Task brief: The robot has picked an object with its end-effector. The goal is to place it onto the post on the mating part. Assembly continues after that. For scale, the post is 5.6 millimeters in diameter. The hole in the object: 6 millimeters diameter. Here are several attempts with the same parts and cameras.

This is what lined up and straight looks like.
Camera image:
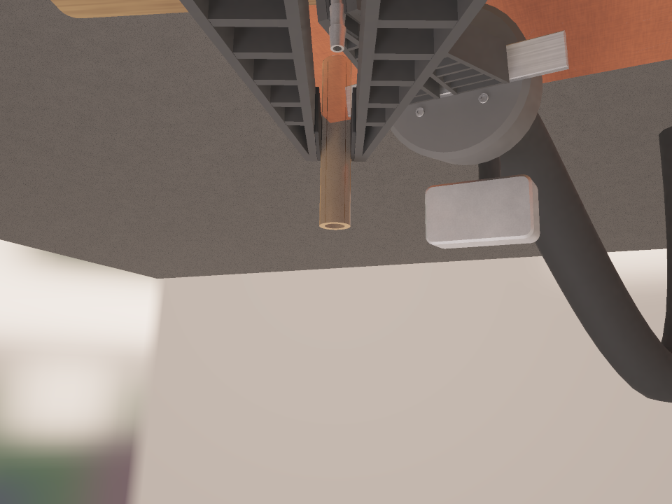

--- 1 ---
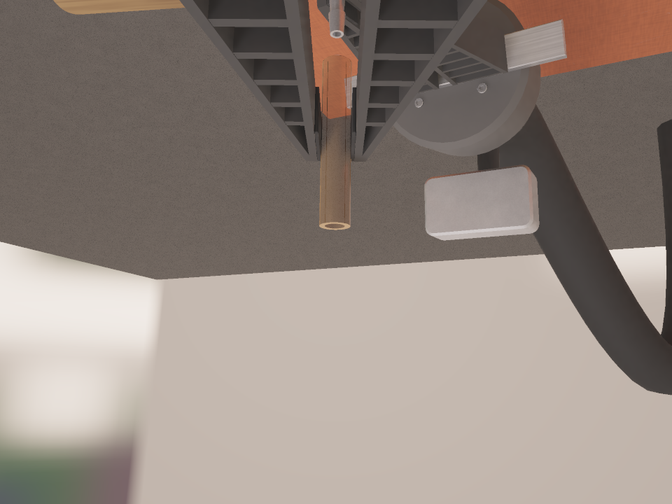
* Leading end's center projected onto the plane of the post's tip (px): [337, 34]

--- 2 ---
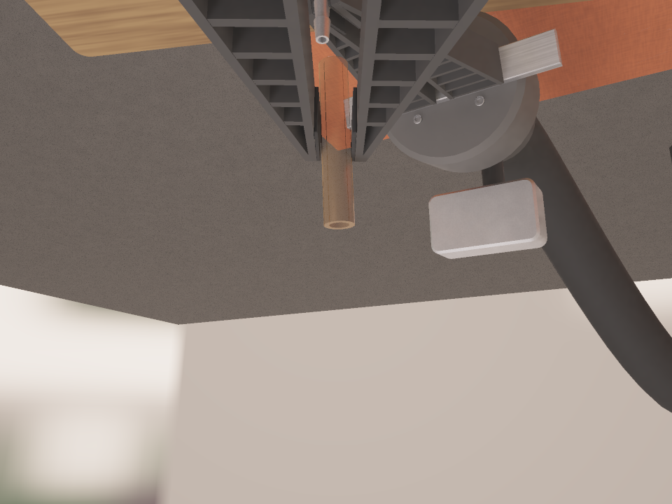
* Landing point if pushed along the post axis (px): [332, 37]

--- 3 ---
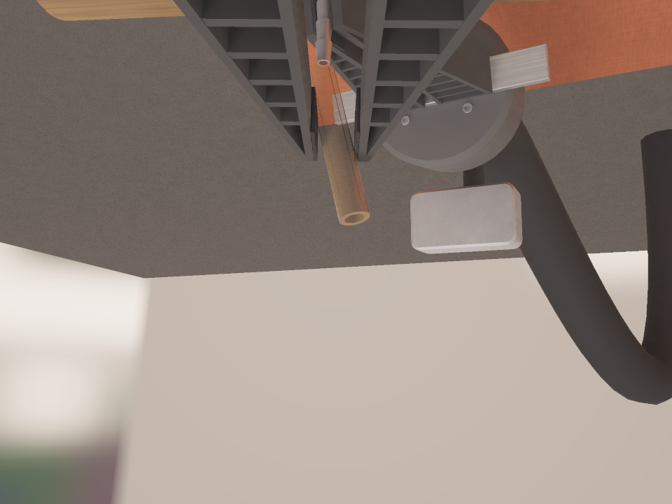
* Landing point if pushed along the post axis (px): [320, 61]

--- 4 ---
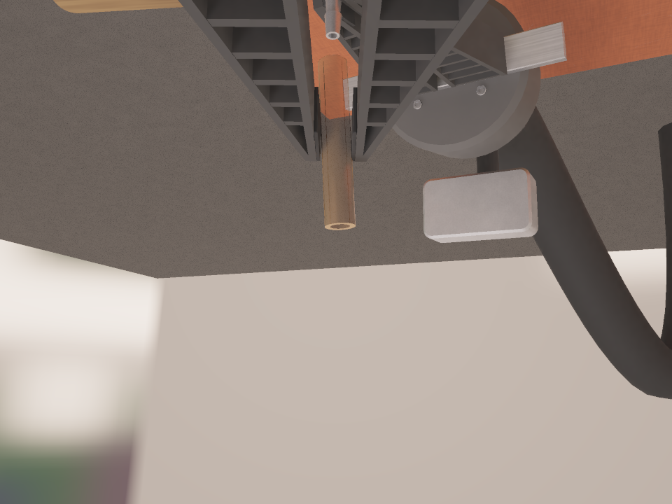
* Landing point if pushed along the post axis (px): [332, 38]

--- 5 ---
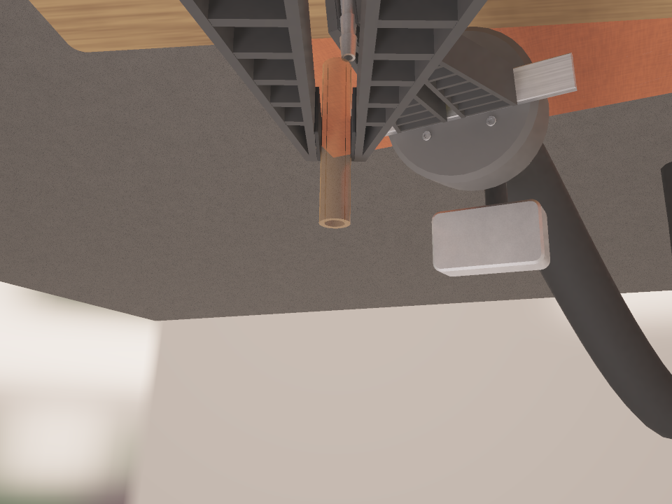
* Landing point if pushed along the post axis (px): [337, 65]

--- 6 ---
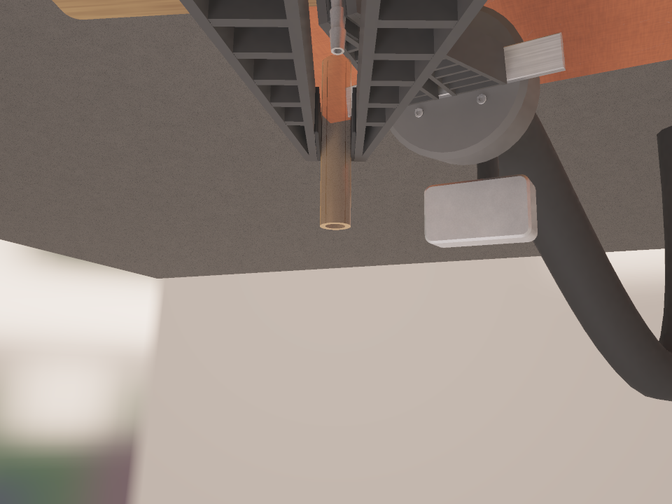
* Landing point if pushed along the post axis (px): [336, 44]

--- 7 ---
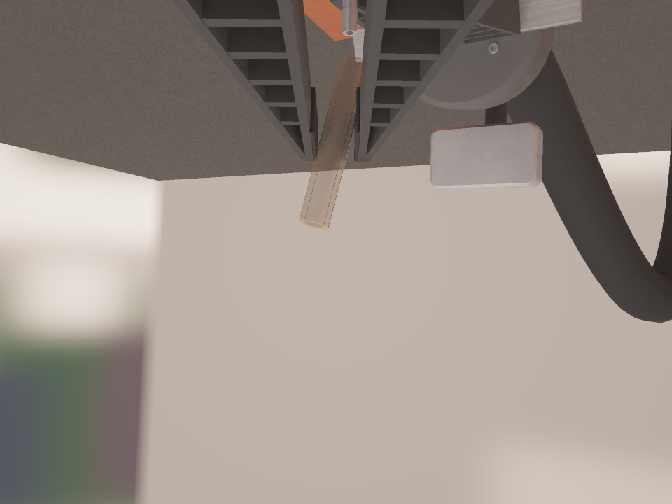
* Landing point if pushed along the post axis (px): [355, 29]
